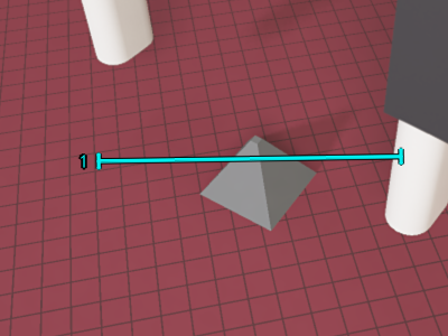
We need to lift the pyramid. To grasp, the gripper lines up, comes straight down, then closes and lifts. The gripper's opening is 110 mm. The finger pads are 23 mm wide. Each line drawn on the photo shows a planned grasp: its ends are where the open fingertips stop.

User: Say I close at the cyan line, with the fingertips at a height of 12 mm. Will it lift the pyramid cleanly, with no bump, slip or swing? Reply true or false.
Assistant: false
